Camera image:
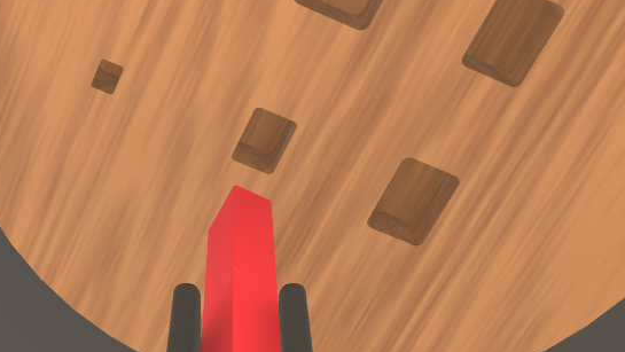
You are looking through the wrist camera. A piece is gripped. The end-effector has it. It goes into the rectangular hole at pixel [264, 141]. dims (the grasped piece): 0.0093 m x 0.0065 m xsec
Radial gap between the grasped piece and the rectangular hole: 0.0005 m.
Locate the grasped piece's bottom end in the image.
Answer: (239, 216)
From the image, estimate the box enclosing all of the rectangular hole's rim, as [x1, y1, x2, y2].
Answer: [229, 105, 299, 175]
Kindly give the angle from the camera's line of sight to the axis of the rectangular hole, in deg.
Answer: 26°
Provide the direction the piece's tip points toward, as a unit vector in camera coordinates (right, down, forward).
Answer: [0.00, -0.36, 0.93]
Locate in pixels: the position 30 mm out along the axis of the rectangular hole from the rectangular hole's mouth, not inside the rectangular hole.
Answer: (266, 245)
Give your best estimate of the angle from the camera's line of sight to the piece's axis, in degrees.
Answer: 30°
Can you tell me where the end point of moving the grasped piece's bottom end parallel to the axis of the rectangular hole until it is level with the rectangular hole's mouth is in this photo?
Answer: (240, 189)
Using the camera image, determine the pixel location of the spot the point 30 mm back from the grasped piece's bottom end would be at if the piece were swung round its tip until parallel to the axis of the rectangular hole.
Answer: (235, 345)
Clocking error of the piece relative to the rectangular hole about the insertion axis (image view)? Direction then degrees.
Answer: CW 3 deg
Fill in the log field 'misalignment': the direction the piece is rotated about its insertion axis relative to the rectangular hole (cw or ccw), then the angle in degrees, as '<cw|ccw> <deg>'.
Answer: cw 3
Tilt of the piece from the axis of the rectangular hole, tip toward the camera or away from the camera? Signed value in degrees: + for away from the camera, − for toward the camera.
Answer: +1
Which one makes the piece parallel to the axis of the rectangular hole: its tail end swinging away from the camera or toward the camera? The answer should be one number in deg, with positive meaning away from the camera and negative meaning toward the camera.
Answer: +1
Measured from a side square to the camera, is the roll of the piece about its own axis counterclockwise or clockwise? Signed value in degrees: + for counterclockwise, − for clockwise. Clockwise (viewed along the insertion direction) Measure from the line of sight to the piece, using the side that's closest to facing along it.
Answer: -27
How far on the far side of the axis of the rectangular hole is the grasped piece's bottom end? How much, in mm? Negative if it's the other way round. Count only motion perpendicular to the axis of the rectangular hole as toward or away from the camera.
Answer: +9
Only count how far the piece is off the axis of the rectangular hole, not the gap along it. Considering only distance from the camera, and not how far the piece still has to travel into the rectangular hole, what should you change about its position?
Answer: Move it closer to the camera
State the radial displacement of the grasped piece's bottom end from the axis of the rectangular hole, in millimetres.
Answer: 9 mm
